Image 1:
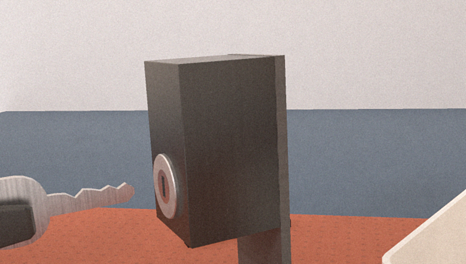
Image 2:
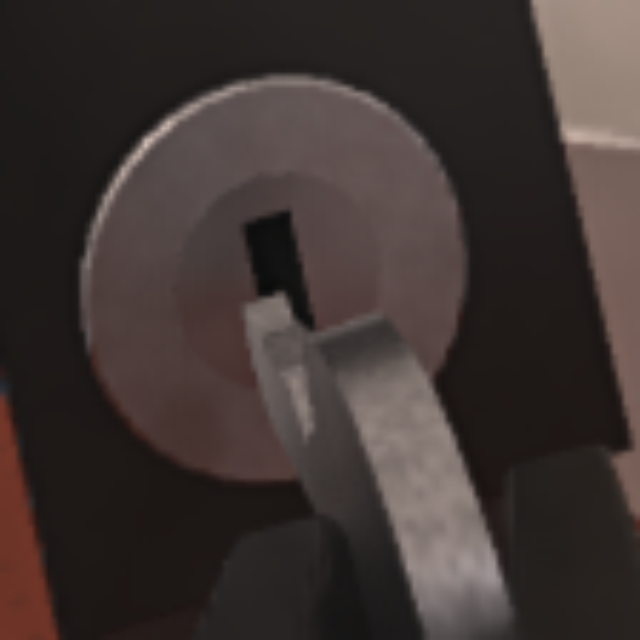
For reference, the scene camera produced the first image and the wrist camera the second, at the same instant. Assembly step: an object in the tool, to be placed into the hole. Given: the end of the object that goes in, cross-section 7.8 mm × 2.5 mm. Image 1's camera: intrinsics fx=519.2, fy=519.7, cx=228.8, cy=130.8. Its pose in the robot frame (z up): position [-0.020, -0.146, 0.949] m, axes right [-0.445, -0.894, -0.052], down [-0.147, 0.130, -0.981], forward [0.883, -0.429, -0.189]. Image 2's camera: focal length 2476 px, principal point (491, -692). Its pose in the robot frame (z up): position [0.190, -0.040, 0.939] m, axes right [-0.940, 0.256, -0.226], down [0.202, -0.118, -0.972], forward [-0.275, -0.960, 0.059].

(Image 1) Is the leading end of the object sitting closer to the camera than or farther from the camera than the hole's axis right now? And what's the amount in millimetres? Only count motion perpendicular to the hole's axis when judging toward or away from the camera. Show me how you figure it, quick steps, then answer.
Image 1: tip at (133, 189), hole at (163, 186)
Image 2: tip at (269, 339), hole at (279, 280)
Let g be the gap along the axis, d the offset away from image 1's camera, and s the offset downward in image 1
s ≈ -0.9 mm
In image 1 it looks 11.7 mm out along the axis: 0.95 g + 0.3 d = 11.7
In image 2 it looks -2.5 mm across the axis (right is positive): -1.0 d - 0.07 s = -2.5
Solving: g = 11.5 mm, d = 2.6 mm
Answer: Farther, 2.6 mm
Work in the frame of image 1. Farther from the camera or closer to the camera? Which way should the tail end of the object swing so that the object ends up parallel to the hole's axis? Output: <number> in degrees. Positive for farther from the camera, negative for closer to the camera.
-1
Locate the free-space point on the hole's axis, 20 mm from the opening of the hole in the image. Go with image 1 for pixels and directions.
(113, 195)
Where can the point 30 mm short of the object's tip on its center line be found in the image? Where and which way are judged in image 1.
(54, 204)
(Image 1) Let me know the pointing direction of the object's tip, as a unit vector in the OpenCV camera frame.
[0.90, -0.13, 0.42]
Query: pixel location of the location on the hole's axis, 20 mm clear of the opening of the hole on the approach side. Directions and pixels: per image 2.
(338, 368)
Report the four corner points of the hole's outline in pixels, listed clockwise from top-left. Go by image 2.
(241, 223), (288, 208), (317, 337), (269, 352)
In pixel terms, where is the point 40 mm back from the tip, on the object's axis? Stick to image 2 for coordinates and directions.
(409, 592)
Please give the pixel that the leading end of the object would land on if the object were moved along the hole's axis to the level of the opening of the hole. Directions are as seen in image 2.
(239, 290)
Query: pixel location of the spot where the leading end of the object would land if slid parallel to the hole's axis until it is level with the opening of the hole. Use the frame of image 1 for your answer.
(161, 184)
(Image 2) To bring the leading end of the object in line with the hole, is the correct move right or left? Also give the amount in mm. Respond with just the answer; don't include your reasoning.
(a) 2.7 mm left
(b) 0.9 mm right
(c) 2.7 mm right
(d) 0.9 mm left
c
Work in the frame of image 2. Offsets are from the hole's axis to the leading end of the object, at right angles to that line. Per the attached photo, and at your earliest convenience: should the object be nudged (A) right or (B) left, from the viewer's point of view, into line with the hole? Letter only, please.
A
